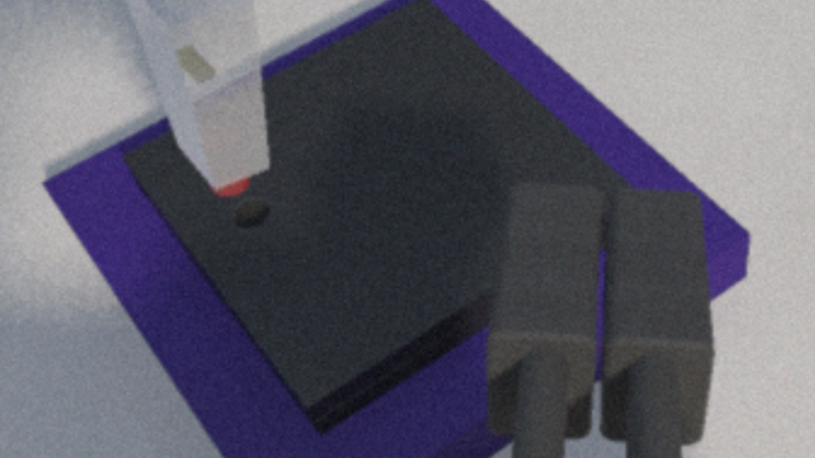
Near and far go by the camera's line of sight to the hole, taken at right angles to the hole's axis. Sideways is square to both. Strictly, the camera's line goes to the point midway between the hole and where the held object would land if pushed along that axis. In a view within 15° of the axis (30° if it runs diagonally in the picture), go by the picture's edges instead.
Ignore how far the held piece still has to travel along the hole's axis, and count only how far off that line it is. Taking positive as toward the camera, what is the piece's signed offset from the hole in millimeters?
+20.4 mm
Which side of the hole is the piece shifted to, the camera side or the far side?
The camera side, 20.4 mm.
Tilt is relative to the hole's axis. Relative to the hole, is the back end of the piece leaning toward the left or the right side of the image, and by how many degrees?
Toward the right side, 8 degrees
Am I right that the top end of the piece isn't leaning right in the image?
No
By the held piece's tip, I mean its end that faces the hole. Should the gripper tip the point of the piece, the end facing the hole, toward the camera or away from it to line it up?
Away from it
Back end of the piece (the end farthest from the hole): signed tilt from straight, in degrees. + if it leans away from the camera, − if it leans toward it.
6°
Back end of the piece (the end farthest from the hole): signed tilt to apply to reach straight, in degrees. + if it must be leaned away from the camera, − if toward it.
-6°
